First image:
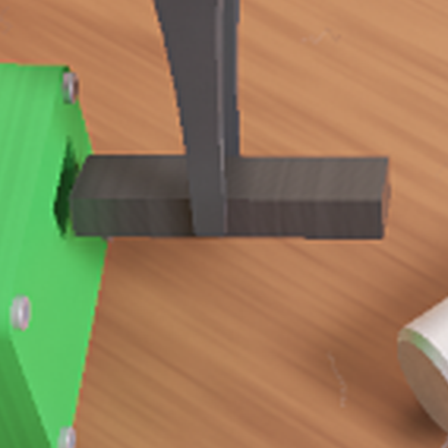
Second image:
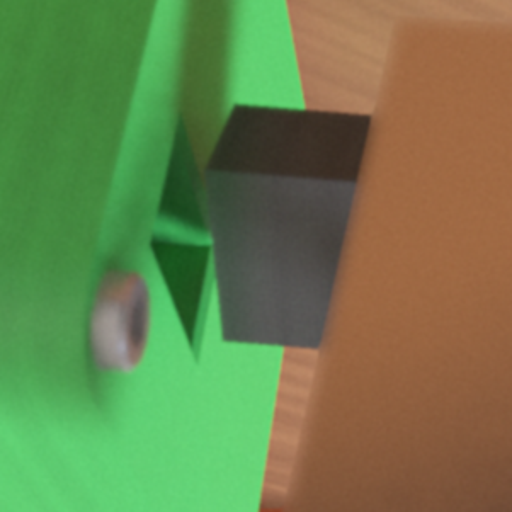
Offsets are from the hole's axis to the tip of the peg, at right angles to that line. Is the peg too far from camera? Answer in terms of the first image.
Yes

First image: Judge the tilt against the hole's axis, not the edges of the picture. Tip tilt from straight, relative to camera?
2° away from the camera.

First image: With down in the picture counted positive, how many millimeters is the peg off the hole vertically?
1.4 mm

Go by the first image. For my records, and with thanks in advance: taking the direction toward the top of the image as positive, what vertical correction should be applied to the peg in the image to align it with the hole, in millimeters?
+1.4 mm

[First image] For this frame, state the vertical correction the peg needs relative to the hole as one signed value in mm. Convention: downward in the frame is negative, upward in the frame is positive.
+1.4 mm
